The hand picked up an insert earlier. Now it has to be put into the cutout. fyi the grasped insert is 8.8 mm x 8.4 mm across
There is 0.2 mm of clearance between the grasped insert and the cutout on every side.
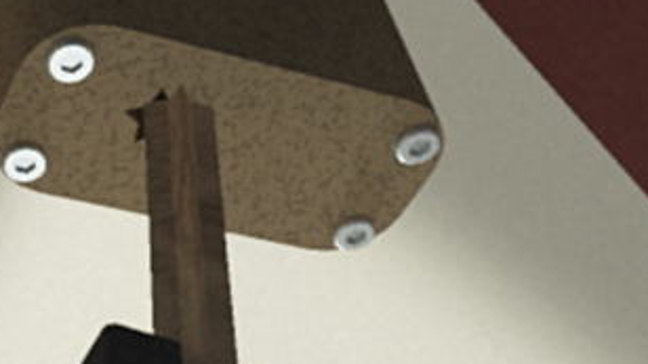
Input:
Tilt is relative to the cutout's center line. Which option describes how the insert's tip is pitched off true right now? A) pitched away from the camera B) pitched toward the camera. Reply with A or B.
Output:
A
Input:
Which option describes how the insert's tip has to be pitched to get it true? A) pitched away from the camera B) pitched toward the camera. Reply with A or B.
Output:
B
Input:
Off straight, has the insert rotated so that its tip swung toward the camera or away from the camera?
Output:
Away from the camera
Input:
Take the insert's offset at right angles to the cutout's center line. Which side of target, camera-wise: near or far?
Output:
Near.
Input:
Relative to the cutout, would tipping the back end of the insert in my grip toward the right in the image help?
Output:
Yes
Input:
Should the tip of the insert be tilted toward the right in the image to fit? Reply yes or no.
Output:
no
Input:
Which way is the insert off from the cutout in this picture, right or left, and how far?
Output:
Right, 2.4 mm
